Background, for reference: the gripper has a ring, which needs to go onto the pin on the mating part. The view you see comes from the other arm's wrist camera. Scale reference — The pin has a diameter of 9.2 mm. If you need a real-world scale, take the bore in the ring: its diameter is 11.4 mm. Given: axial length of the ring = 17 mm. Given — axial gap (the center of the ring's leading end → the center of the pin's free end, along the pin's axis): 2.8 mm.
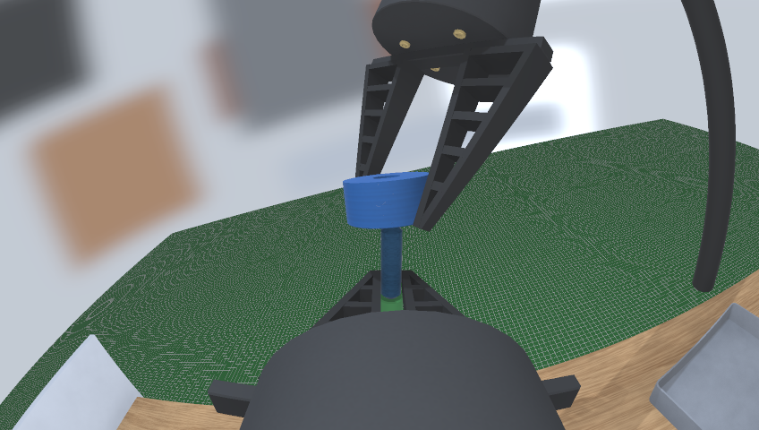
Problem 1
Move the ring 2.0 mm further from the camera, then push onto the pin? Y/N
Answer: No. That move goes the wrong way. Swing the ring's tail end 6° to the right and 6° nearer to the camera, pivoting on its leading end. Move the ring 2.0 mm nearer to the camera. Then guide it straight on.
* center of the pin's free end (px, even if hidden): (391, 225)
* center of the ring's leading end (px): (390, 217)
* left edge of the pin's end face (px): (385, 225)
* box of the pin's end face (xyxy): [385, 223, 397, 227]
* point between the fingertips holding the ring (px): (386, 214)
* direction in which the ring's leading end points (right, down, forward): [0.09, 0.98, 0.19]
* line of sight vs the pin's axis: 70°
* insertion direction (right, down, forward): [0.00, 0.95, 0.30]
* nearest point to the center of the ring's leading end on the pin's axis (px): (391, 219)
